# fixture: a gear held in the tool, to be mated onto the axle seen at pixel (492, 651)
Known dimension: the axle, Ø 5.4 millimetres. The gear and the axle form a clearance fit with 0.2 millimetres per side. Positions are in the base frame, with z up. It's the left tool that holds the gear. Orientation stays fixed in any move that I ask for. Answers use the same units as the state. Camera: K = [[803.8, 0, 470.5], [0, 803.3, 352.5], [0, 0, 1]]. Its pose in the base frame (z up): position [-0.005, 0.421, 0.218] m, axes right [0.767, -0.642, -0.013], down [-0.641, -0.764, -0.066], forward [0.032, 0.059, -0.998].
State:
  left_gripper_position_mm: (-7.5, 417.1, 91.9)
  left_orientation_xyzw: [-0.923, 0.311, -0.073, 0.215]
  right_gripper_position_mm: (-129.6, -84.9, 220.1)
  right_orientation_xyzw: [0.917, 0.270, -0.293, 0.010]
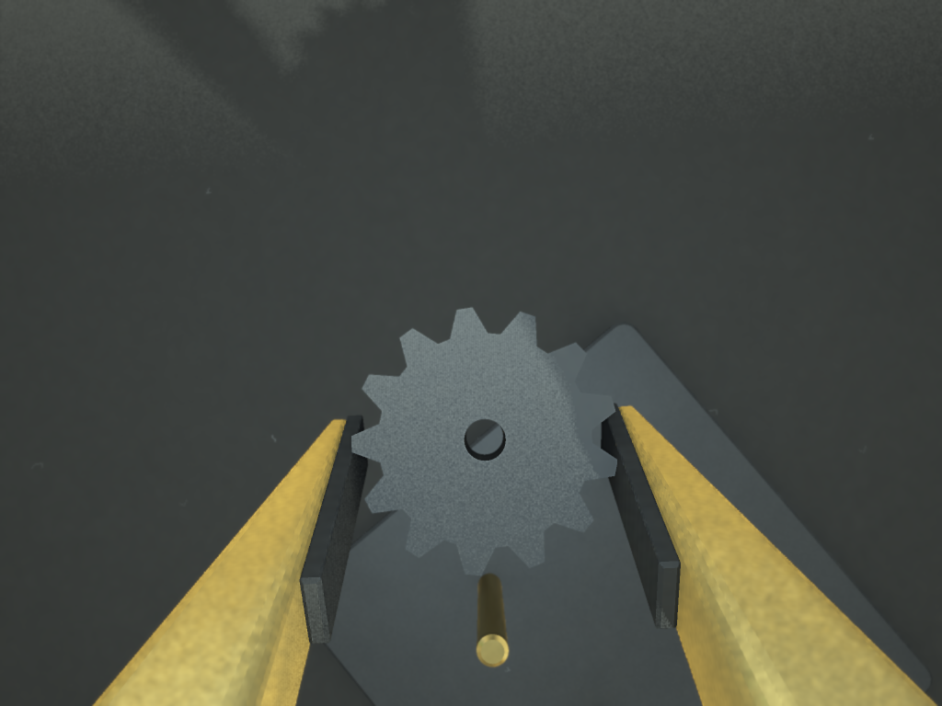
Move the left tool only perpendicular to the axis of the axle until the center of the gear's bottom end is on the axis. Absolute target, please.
(-30.1, 388.0, 91.9)
